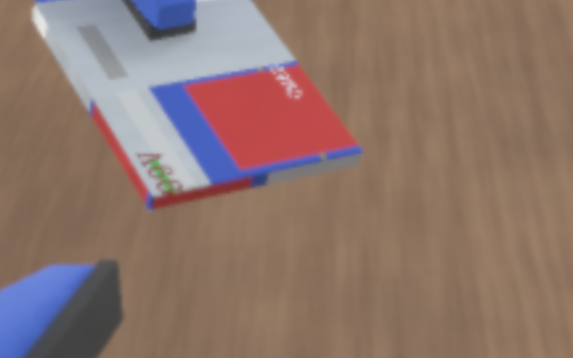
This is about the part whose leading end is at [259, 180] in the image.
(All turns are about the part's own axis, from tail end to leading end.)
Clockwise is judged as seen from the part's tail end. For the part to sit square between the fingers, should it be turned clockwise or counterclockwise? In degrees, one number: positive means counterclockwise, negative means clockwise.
-3
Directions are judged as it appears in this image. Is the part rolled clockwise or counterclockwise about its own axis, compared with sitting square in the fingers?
Clockwise
